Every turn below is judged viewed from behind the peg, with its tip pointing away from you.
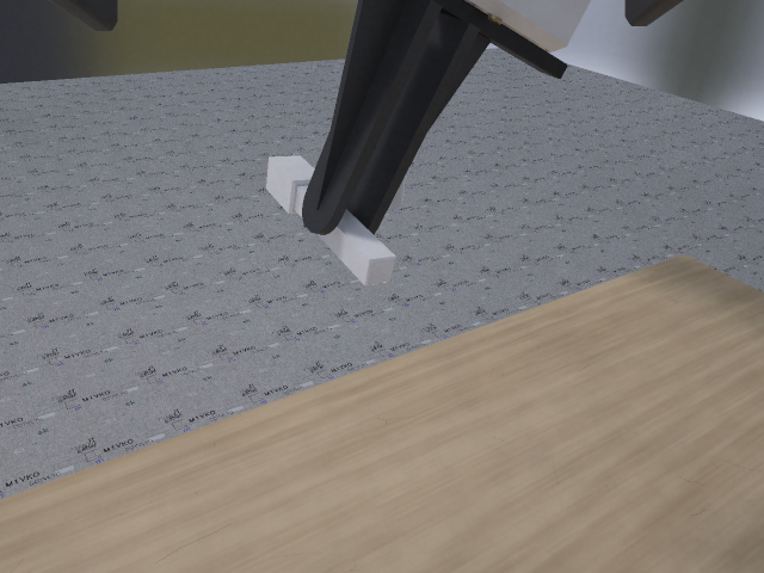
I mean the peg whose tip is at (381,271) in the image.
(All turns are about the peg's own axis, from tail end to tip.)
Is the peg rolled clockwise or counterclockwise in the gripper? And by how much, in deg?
Clockwise, 19°
